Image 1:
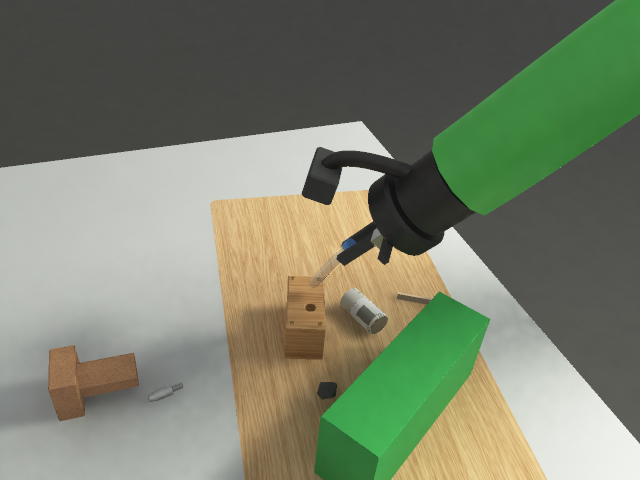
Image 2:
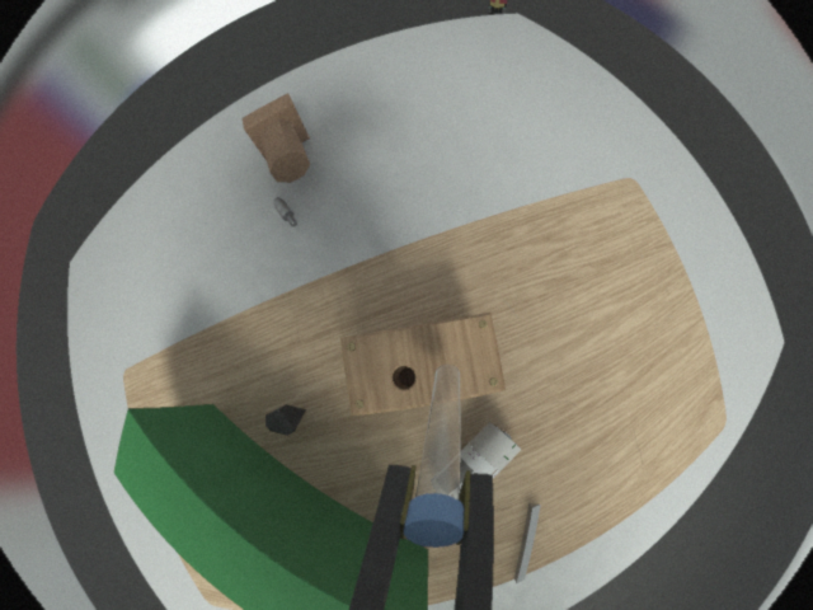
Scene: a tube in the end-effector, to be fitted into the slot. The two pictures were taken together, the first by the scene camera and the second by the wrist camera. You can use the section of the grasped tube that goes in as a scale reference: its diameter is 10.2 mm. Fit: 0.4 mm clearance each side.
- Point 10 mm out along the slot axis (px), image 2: [401, 378]
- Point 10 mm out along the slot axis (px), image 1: [310, 300]
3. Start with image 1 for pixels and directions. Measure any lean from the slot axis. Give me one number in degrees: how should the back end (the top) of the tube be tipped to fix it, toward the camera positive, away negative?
-9°
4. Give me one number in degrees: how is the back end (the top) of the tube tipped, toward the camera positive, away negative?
+9°
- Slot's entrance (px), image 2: [403, 377]
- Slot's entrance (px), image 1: [310, 307]
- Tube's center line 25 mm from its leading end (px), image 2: [445, 408]
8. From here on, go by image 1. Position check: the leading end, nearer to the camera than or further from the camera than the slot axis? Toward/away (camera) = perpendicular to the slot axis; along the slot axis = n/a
Further
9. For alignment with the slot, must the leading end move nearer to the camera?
Yes
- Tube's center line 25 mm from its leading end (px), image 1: [325, 271]
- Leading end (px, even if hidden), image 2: [447, 374]
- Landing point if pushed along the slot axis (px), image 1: [311, 293]
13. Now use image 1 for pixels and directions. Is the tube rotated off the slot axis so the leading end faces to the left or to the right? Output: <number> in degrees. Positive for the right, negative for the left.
-27
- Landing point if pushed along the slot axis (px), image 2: [445, 373]
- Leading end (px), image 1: [312, 283]
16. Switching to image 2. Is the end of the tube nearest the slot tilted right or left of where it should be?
right
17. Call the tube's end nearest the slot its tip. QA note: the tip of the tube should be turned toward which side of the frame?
Left
